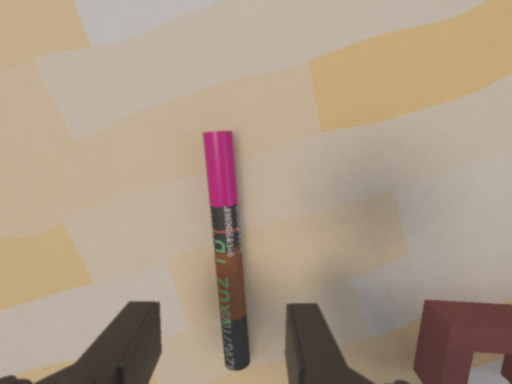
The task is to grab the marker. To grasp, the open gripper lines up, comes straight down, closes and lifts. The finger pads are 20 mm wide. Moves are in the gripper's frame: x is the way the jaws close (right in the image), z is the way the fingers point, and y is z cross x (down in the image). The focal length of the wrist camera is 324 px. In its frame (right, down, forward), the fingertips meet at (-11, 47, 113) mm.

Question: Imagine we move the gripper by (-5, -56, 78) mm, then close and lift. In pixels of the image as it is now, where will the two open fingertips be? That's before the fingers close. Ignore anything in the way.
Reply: (189, 153) and (267, 154)

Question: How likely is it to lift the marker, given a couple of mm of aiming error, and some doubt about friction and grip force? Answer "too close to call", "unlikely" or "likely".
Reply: likely

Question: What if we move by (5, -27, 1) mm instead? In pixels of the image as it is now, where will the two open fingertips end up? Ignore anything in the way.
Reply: (173, 250) and (301, 252)

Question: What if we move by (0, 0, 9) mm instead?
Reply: (168, 313) and (283, 314)

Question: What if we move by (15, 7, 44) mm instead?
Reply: (219, 287) and (307, 288)
